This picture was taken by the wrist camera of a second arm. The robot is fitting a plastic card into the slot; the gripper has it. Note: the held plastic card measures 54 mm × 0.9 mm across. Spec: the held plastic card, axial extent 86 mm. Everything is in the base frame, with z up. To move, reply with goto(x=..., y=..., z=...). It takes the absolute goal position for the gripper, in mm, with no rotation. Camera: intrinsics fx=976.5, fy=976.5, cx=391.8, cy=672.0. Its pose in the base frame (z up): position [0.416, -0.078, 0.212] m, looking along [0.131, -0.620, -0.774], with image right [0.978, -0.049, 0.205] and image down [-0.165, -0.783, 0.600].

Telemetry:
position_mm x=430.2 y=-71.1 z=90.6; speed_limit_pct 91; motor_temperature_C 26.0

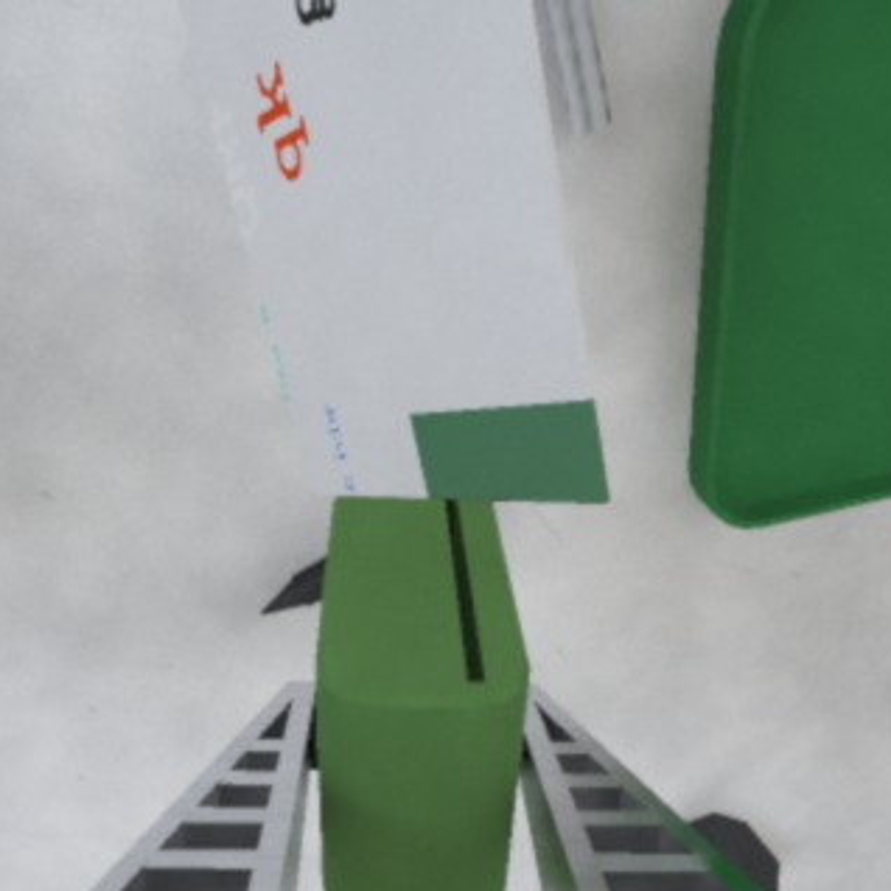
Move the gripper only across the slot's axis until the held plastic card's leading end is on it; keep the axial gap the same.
goto(x=437.1, y=-72.4, z=80.4)
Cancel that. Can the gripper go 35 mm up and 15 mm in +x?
goto(x=445.2, y=-71.1, z=125.6)
